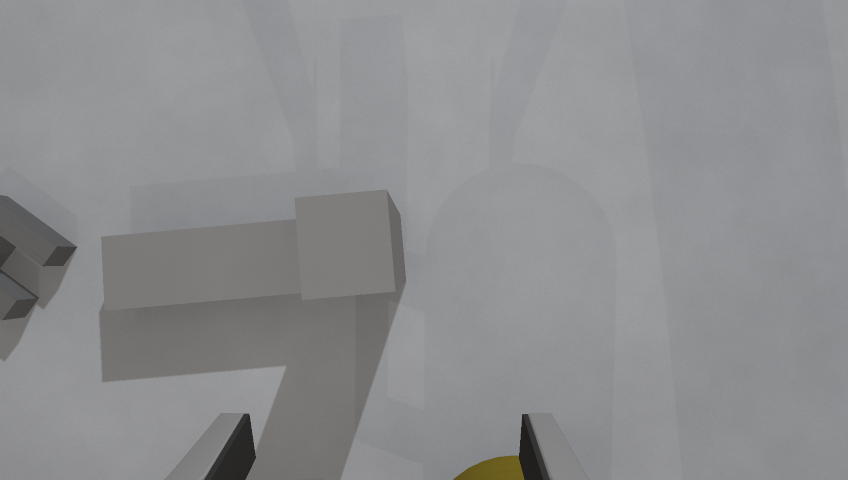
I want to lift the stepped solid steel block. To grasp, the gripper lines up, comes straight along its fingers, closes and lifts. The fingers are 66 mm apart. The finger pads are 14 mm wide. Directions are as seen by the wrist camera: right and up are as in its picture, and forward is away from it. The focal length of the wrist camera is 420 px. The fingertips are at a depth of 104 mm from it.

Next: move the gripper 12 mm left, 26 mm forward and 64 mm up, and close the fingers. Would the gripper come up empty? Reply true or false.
false

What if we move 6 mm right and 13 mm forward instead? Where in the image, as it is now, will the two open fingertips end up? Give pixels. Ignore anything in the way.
(294, 413) and (531, 413)

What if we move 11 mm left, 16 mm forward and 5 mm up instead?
(239, 390) and (469, 390)
